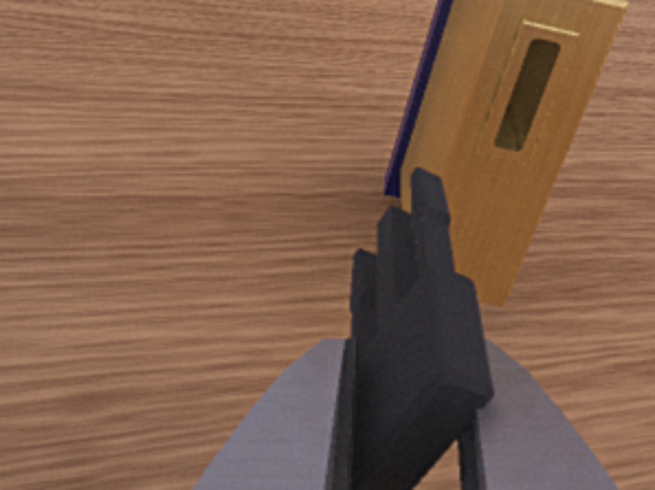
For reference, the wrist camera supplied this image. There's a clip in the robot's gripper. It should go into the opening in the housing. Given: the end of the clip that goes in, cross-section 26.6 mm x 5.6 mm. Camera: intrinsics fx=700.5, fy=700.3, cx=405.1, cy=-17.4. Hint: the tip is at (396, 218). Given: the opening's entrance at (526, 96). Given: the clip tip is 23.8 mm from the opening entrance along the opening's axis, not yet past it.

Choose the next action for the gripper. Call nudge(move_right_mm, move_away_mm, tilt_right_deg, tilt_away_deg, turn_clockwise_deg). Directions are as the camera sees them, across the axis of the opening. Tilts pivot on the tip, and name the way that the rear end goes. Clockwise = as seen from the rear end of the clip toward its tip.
nudge(29.0, -7.3, -2, 0, -16)

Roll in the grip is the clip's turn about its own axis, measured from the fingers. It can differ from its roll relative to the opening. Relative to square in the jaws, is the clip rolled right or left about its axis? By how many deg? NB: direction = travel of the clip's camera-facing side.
31 deg right
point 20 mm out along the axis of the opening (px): (544, 153)
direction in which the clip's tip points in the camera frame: [-0.05, -0.37, 0.93]
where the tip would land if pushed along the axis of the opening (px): (396, 143)
